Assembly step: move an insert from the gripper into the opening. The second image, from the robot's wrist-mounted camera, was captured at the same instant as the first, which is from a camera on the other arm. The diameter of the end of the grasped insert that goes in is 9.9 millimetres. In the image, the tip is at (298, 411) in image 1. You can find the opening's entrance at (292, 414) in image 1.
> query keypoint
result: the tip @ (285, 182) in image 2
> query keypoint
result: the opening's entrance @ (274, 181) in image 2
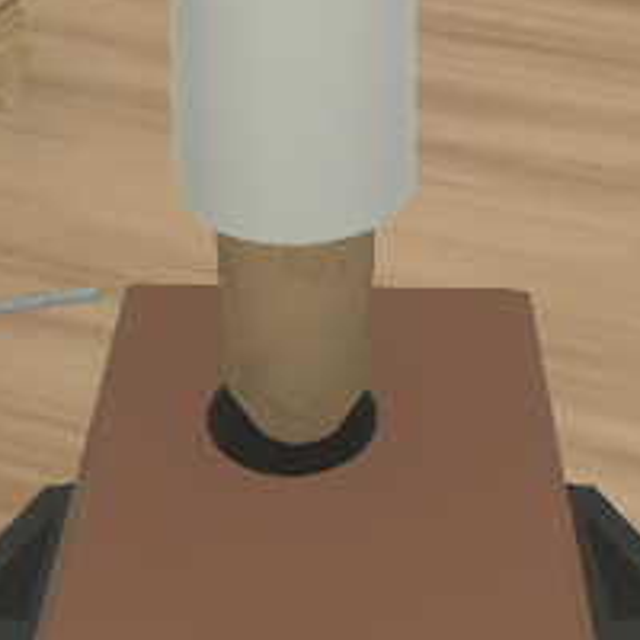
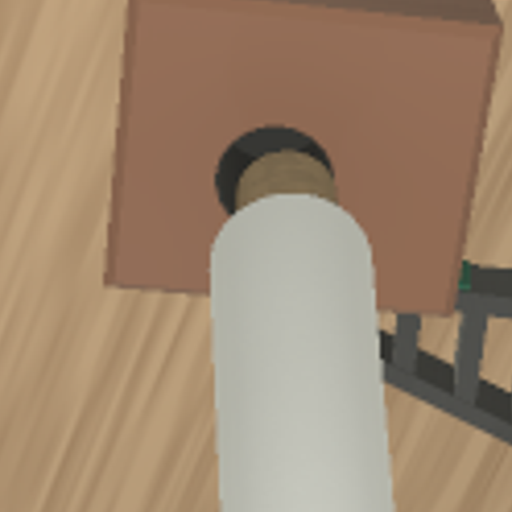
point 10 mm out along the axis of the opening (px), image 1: (290, 299)
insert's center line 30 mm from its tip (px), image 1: (291, 10)
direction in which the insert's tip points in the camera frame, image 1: [0.00, 0.86, 0.51]
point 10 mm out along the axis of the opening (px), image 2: (276, 223)
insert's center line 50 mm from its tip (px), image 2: (303, 460)
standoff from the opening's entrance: 1.2 mm
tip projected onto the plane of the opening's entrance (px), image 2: (285, 177)
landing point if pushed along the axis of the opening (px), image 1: (298, 424)
